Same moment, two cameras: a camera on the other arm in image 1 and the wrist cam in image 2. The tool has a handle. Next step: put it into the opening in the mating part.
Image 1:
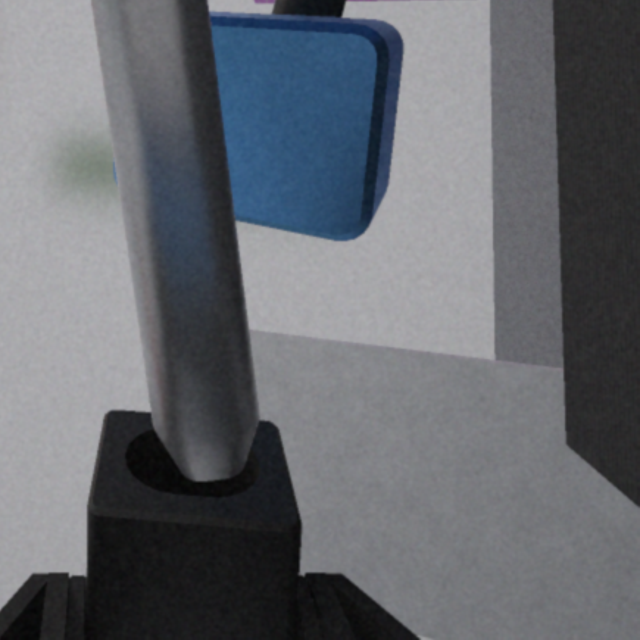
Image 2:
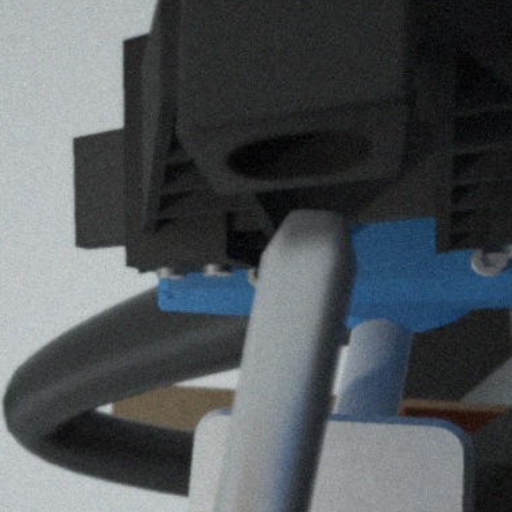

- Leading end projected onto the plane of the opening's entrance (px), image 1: (210, 504)
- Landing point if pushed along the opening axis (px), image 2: (318, 179)
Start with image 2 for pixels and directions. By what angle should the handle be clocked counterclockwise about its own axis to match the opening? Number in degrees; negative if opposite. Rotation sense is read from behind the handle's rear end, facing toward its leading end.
-4.8
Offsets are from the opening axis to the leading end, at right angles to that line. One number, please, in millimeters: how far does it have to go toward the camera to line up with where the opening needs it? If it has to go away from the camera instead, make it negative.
+5.1 mm
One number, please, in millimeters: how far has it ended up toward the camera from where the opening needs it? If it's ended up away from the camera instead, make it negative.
-5.1 mm
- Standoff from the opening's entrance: 3.3 mm
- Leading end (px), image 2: (317, 216)
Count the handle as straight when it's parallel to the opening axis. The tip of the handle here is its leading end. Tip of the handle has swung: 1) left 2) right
2
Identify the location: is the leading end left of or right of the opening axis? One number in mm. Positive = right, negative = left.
1.9
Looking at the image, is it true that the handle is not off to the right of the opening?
No
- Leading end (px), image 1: (212, 464)
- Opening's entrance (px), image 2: (296, 157)
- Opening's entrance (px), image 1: (191, 459)
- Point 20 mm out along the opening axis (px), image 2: (289, 403)
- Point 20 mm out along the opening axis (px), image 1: (199, 234)
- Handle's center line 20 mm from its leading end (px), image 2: (274, 439)
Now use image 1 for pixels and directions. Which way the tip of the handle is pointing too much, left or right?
It points too much to the right.
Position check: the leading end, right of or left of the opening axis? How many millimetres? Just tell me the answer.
Right, 1.7 mm
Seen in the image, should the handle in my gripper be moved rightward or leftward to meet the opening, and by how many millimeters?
Leftward, 1.7 mm
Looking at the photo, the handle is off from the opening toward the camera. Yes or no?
Yes
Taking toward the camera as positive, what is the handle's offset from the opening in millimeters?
5.1 mm
